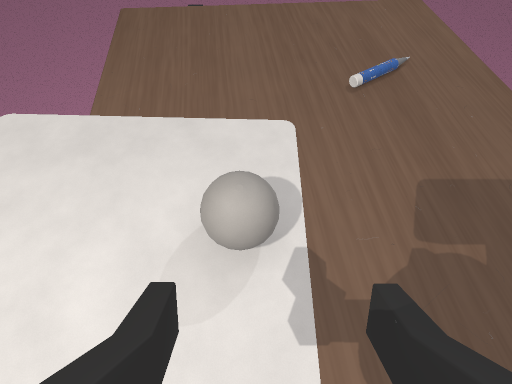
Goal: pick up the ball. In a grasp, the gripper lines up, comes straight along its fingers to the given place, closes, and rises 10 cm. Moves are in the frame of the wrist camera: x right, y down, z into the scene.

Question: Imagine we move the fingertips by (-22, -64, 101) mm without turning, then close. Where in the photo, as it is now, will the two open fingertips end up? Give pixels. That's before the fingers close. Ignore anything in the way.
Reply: (185, 167) and (286, 168)

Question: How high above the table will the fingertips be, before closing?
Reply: 65 mm

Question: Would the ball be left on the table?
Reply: Yes
